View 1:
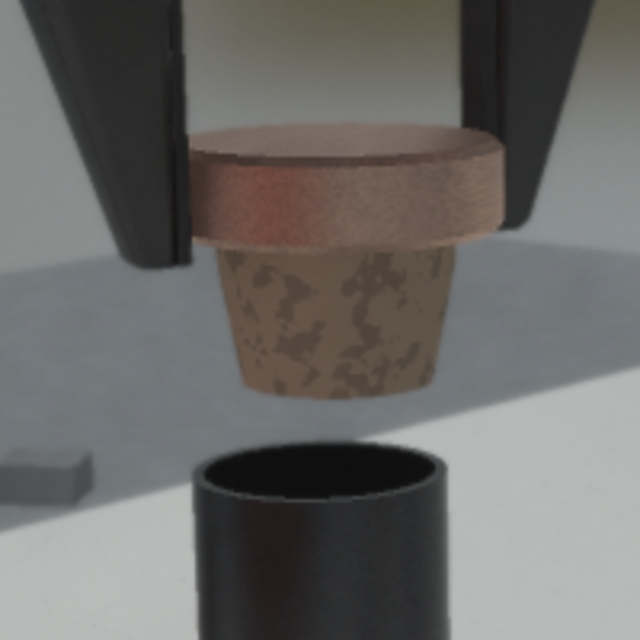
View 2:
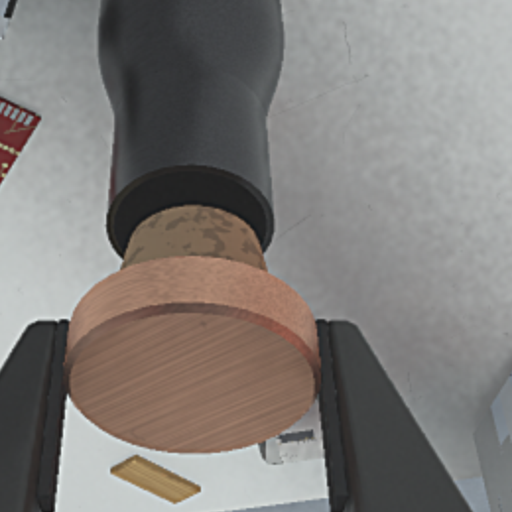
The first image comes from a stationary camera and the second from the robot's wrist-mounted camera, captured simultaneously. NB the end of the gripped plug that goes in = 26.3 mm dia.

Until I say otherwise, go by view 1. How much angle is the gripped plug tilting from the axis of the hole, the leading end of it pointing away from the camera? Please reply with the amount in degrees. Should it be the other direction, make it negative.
0
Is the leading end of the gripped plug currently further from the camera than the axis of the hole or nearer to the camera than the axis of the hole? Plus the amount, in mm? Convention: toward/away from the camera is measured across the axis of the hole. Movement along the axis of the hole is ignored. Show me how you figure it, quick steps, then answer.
View 1: leading end at (337, 379), hole at (319, 469)
View 2: leading end at (194, 253), hole at (190, 228)
Let g be the gap along the axis, d the offset away from view 1's camera, and s the offset to the right in view 1
s ≈ 2.3 mm
In view 1 it looks 10.0 mm out along the axis: 0.97 g + 0.24 d = 10.0
In view 2 it looks 0.6 mm across the axis (right is positive): -0.48 d - 0.88 s = 0.6
Solving: g = 11.7 mm, d = -5.5 mm
Final answer: 5.5 mm nearer
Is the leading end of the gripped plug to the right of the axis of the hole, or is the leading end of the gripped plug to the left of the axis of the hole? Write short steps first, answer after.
Leading end at (337, 379), hole at (319, 469)
Gap along the axis ≈ 11.6 mm
Pushed straight in, it lands at (340, 481)
Its miss has a component of 20.4 px to the right
Scale that way ≈ 8.8 px/mm
Offset = 20.4 / 8.8 = 2.3 mm
Final answer: right
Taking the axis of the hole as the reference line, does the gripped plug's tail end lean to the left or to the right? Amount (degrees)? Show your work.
Leading end at (337, 379)
20 mm back along its center line: (335, 200)
If it were straight, that would be at (333, 201)
The difference has a component of 2.4 px to the right
At about 9.13 px/mm, that's 2.4 / 9.13 = 0.3 mm
Its tail end leans asin(0.3 / 20) = 1° that way, so its leading end points to the left
Final answer: 1° right
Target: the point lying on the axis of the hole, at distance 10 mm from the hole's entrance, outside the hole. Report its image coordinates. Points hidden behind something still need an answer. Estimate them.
(317, 384)
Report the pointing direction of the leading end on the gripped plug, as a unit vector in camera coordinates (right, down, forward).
[0.01, 0.97, 0.24]
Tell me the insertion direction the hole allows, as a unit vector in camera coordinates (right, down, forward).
[0.03, 0.97, 0.24]
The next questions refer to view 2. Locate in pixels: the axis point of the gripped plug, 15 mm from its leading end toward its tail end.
(193, 326)
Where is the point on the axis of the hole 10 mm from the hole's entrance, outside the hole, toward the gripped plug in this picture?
(190, 271)
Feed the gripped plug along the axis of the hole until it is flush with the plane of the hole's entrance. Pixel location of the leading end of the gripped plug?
(194, 203)
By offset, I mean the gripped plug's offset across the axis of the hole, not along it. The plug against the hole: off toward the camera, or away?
toward the camera
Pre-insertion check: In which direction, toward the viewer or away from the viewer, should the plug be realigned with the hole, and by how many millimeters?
Away from the viewer, 6.0 mm
